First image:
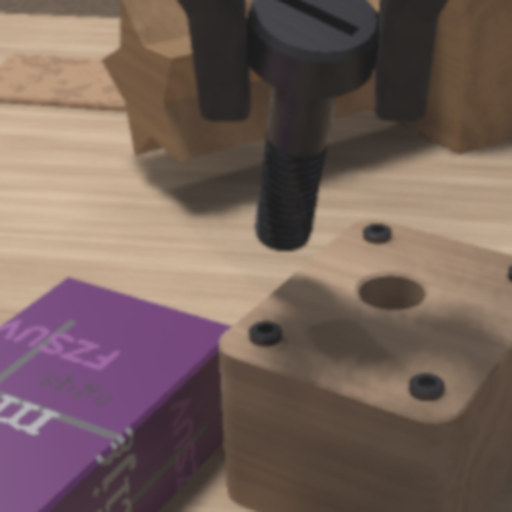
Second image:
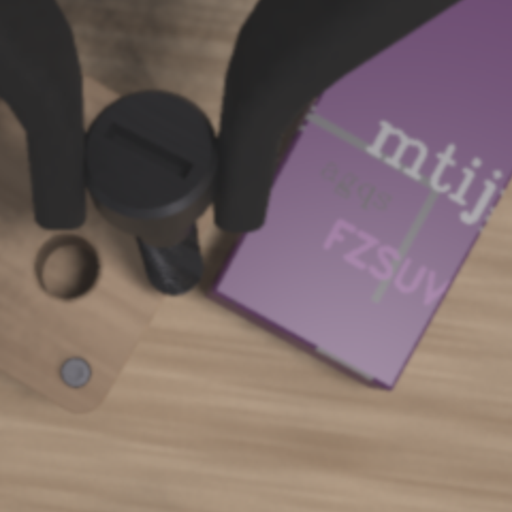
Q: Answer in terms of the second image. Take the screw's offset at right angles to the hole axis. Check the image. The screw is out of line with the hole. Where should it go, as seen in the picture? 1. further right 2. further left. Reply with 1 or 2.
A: 2
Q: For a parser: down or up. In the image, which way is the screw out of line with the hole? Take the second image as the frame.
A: down
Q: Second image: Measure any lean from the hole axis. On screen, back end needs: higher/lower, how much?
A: Lower, 17°
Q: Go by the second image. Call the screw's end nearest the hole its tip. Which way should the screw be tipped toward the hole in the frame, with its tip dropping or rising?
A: rising
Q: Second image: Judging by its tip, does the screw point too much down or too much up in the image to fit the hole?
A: down
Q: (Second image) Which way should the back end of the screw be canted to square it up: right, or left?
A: It should be canted right.
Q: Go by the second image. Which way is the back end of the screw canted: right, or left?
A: It's canted left.
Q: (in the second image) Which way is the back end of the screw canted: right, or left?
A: It's canted left.
